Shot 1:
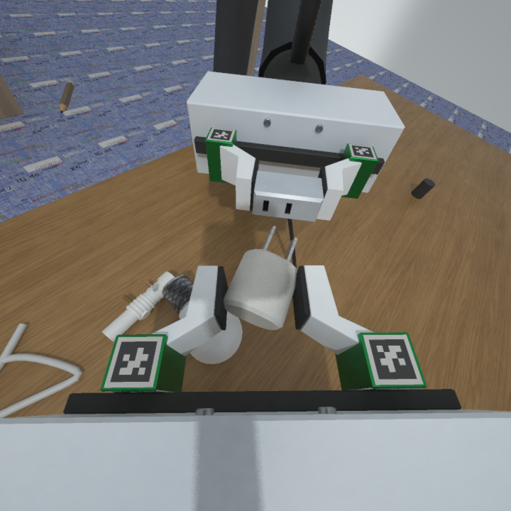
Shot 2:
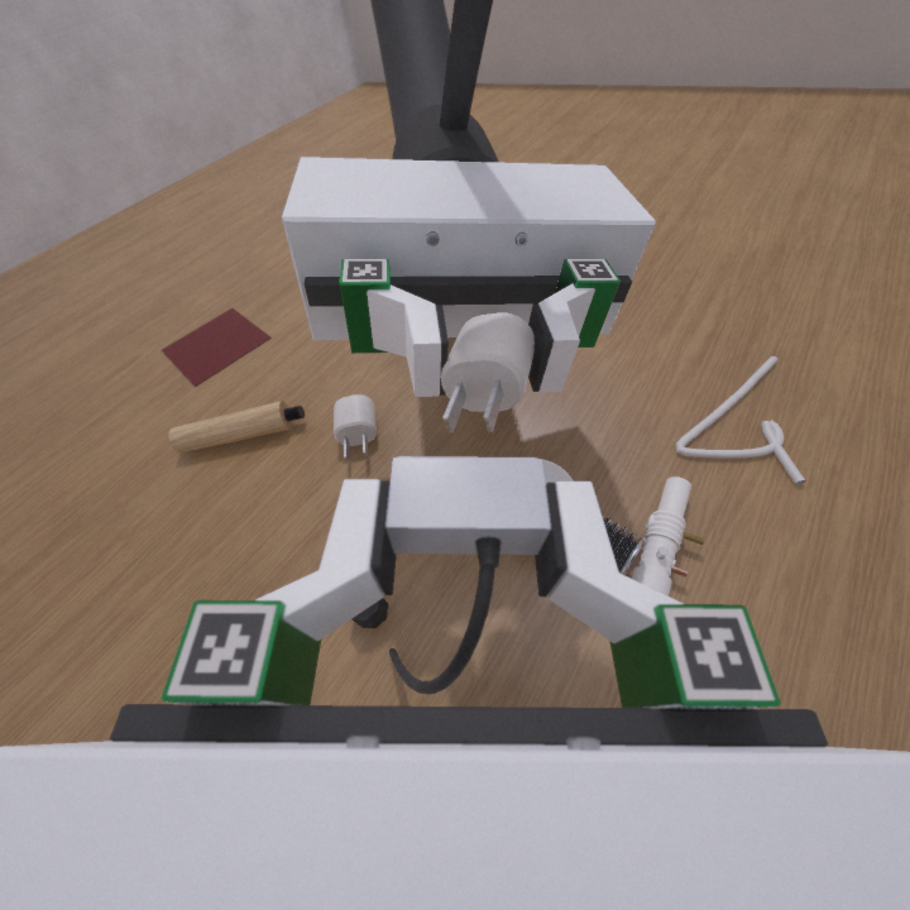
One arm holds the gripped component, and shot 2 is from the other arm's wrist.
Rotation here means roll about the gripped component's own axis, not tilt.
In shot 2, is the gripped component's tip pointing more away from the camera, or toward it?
Toward

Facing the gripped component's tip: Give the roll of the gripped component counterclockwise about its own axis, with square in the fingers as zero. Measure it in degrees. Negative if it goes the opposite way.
+19

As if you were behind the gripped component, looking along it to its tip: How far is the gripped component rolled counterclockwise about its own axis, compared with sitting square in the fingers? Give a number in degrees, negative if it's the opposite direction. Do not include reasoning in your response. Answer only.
-19
